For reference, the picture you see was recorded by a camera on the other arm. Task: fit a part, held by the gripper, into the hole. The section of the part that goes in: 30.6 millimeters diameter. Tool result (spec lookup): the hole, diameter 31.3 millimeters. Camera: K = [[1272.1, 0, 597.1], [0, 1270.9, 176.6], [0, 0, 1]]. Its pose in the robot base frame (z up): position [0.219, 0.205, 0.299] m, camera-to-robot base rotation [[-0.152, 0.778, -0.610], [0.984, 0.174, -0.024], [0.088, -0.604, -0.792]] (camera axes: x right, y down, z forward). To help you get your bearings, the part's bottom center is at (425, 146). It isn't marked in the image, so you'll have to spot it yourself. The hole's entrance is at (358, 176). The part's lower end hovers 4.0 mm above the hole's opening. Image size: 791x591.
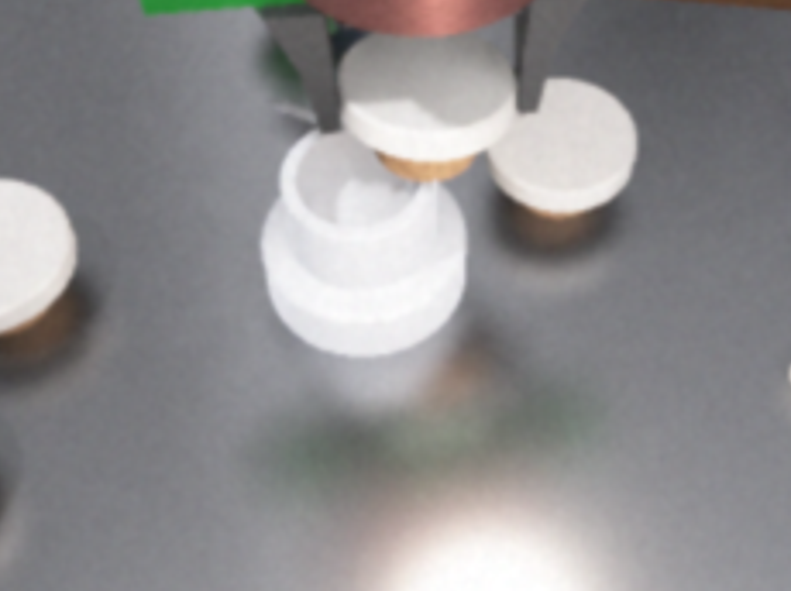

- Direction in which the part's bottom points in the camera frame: [-0.13, 0.72, 0.68]
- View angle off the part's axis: 48 degrees
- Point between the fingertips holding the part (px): (429, 113)

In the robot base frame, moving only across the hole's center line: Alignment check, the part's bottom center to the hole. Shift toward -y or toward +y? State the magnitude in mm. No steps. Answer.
-y, 15 mm

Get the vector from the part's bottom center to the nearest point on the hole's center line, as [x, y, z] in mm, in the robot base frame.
[9.6, -14.6, 0.0]
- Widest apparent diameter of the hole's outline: 127 px
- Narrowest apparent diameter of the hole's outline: 99 px

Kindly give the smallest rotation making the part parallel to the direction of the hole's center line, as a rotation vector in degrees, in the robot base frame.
[1, 9, 0]
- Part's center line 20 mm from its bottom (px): (427, 85)
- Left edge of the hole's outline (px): (294, 180)

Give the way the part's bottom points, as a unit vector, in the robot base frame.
[0.16, -0.01, -0.99]
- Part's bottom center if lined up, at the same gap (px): (357, 166)

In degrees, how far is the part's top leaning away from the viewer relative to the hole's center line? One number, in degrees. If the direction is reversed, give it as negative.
+9

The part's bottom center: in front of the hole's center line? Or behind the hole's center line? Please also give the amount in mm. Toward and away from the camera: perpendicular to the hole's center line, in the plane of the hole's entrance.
Behind, 5 mm

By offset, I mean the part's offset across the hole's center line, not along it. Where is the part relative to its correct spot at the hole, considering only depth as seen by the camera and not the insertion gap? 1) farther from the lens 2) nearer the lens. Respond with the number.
1
